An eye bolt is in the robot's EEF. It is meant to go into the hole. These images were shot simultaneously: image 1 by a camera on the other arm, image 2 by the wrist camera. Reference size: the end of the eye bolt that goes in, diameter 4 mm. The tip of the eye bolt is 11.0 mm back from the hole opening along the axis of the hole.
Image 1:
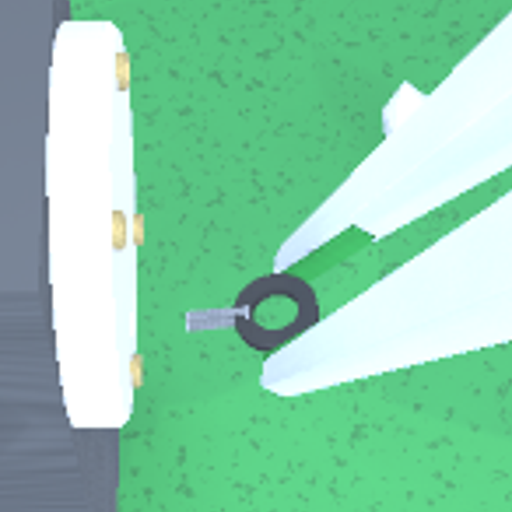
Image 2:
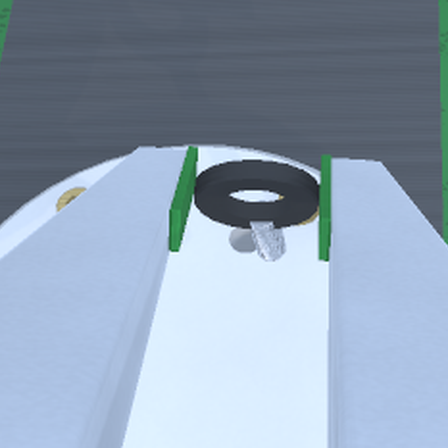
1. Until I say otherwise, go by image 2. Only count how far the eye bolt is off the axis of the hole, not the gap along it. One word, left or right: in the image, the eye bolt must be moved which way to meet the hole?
left
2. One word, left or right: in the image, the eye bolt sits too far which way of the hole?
right
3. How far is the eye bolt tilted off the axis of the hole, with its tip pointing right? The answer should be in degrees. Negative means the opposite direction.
2.3
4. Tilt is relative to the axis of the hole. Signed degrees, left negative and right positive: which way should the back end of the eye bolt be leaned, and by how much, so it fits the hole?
+2.3°
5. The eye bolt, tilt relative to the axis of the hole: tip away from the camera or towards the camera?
Away
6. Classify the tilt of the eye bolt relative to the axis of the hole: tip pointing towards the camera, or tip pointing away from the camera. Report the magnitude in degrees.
Away, 9.1°
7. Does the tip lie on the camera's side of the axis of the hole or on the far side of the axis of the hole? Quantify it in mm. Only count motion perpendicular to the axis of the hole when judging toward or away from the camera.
Camera's side, 9.8 mm
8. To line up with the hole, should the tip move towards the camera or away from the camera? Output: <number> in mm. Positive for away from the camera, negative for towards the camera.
9.8
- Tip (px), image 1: (187,321)
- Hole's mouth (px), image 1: (130,324)
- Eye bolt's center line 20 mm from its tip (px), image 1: (296,310)
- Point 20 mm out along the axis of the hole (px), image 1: (235,322)
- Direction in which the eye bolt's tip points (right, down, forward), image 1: [-0.98, 0.08, 0.17]
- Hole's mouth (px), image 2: (246,238)
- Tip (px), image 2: (271,248)
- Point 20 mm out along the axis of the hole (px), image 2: (229,155)
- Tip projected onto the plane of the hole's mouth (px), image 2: (279,291)
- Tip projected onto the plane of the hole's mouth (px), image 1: (126,322)
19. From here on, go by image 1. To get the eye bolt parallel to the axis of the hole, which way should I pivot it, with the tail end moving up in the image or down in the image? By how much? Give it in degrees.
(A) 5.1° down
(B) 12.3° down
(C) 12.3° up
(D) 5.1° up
A
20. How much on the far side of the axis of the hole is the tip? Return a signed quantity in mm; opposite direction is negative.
-10.3
